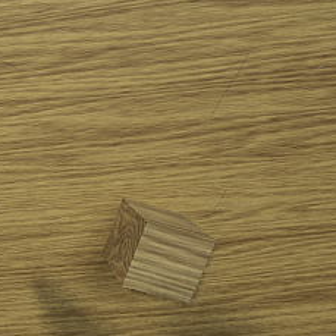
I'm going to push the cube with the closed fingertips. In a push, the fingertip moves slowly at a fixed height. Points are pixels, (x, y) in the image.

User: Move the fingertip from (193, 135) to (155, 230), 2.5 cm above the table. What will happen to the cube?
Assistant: It slides, and turns counterclockwise by about 15° (seen from above).
